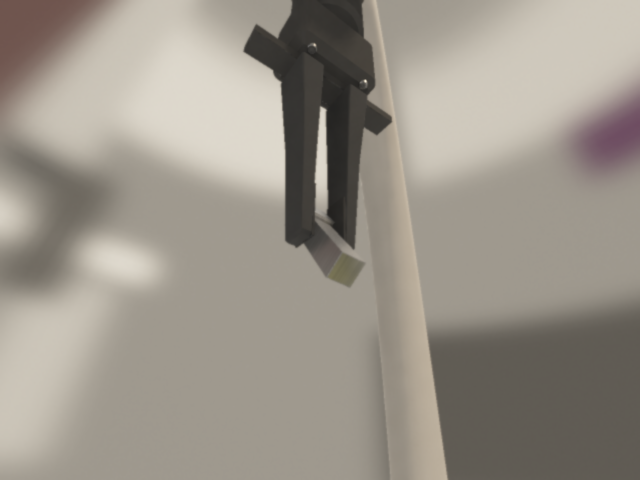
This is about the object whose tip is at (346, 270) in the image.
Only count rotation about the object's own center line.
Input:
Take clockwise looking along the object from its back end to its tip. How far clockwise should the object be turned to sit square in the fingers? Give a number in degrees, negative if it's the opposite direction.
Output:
4
